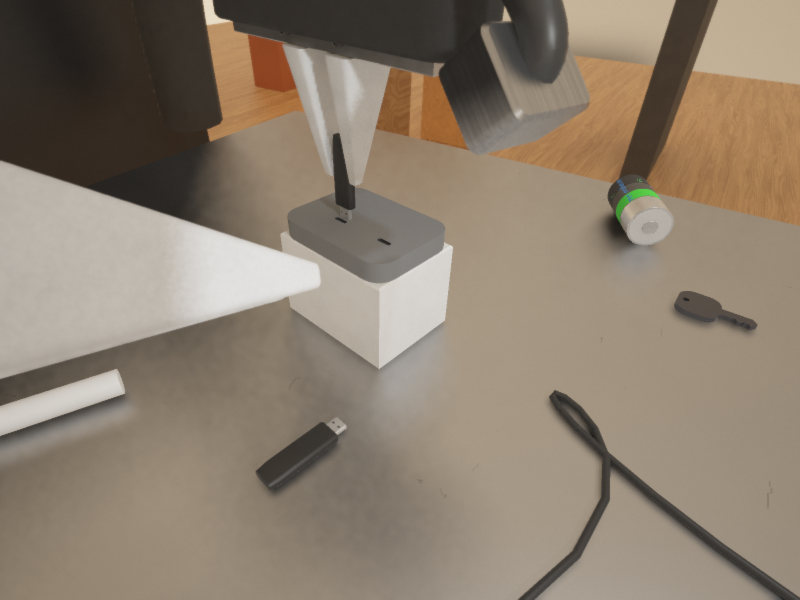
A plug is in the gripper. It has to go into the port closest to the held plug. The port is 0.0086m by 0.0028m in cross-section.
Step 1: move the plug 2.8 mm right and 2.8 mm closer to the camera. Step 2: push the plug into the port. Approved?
Not yet. That move goes the wrong way. Move the plug 2.8 mm left and 2.8 mm closer to the camera. Then guide it straight in.

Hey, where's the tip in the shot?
(346, 217)

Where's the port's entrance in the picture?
(340, 220)

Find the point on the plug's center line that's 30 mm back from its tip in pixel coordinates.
(343, 164)

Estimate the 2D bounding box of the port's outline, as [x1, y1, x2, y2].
[334, 217, 347, 223]

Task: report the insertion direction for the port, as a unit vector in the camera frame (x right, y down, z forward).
[-0.02, 0.79, 0.61]

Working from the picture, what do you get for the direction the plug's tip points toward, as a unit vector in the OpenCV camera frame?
[-0.02, 0.79, 0.61]

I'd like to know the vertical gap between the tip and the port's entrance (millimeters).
0.1 mm

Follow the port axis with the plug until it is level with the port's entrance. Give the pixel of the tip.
(346, 217)
